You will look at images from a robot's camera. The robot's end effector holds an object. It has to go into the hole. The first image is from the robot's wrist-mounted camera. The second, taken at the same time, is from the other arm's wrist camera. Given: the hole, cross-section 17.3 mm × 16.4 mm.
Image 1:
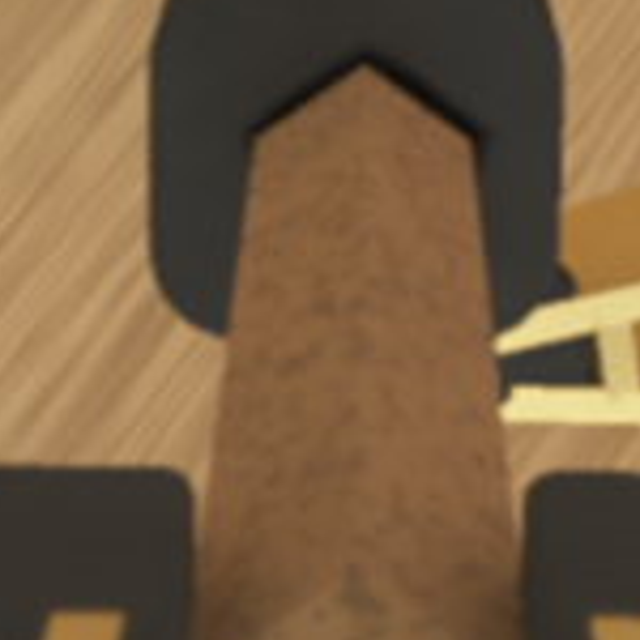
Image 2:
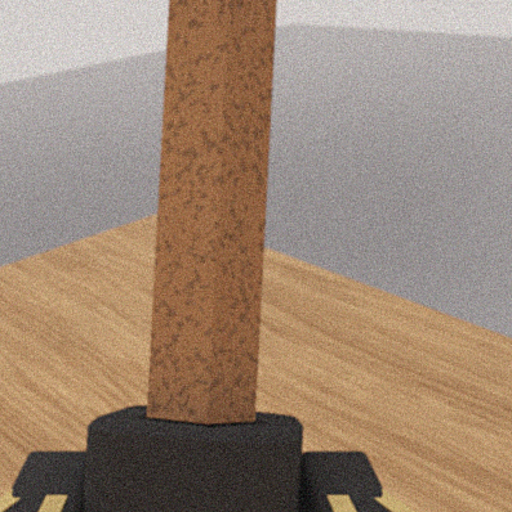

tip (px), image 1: x=362, y=173
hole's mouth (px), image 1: x=366, y=168
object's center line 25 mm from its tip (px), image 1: x=361, y=295
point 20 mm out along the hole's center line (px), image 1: x=366, y=262
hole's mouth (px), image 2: x=200, y=418
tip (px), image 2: x=199, y=416
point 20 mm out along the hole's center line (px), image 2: x=207, y=281
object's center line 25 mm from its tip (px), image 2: x=208, y=246
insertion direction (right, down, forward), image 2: [-0.05, 1.00, -0.01]
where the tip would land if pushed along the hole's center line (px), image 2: x=199, y=417
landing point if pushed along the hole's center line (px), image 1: x=362, y=172

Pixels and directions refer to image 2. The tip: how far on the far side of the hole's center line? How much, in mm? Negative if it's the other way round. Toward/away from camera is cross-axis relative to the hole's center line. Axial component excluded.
0.4

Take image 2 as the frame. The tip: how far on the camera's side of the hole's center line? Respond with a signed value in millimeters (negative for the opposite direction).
-0.4

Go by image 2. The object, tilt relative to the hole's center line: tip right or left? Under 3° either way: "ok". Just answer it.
ok

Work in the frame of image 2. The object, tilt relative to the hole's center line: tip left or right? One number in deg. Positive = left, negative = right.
0
